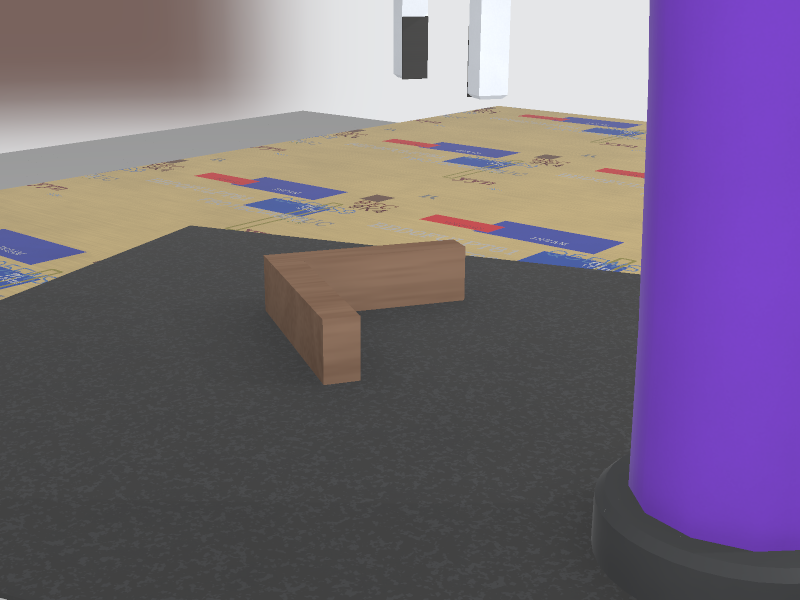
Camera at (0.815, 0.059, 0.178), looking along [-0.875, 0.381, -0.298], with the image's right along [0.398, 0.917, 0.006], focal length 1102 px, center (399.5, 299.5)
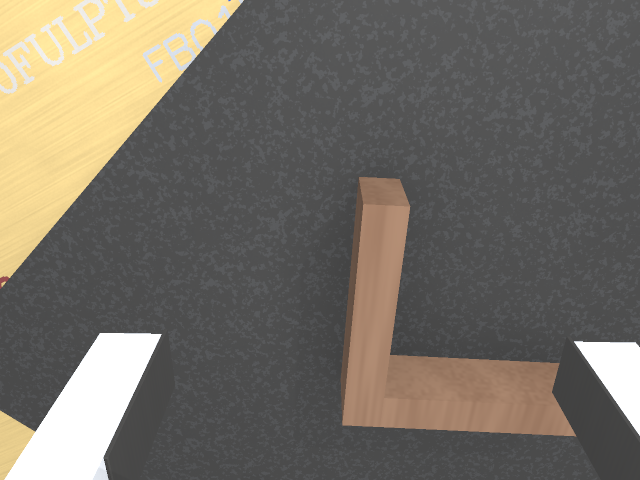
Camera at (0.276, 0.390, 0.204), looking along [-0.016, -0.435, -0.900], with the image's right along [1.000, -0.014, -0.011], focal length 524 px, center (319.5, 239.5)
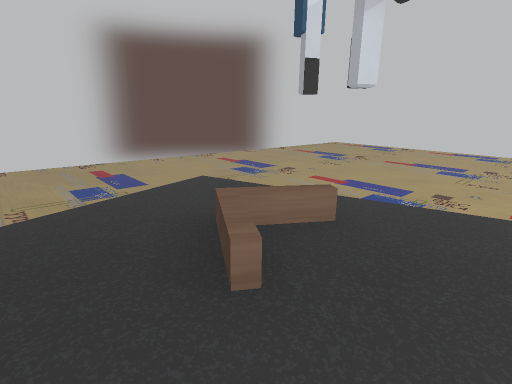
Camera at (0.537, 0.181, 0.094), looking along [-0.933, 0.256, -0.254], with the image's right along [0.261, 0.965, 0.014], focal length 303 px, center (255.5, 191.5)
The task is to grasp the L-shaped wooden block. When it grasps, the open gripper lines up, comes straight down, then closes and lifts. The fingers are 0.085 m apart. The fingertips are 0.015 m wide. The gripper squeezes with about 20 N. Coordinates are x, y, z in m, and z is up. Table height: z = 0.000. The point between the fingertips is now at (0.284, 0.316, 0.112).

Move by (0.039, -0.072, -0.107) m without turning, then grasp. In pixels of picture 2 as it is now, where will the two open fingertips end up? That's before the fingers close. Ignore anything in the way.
(338, 335) and (522, 338)

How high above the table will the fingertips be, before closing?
0.005 m

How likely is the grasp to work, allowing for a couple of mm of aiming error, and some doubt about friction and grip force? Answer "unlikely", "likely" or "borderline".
likely
